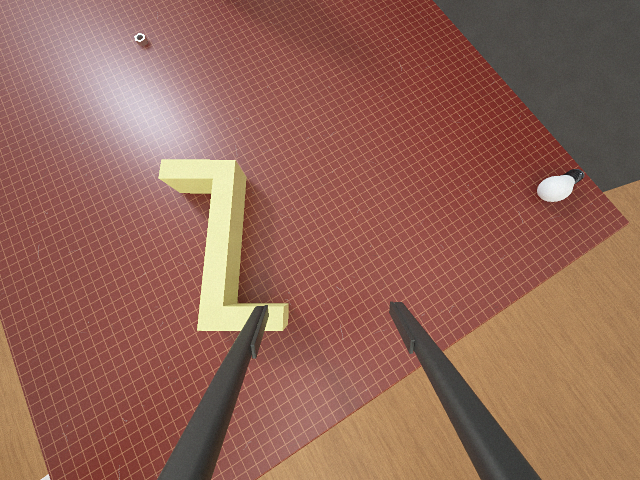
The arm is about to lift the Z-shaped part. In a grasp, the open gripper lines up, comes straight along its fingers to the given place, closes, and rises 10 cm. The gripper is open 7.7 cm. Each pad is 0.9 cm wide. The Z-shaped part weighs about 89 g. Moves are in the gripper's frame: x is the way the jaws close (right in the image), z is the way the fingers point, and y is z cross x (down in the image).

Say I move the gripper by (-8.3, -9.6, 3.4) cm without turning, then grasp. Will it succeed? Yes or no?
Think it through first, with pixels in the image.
Open fingertips: (134, 152) and (255, 150)
Their height above the table: 6.2 cm
Way in: clear.
Between the pads: nothing. They close 3.5 cm short of it.
Answer: No

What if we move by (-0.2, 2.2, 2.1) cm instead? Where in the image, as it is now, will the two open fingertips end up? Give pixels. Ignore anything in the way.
(273, 318) and (375, 315)
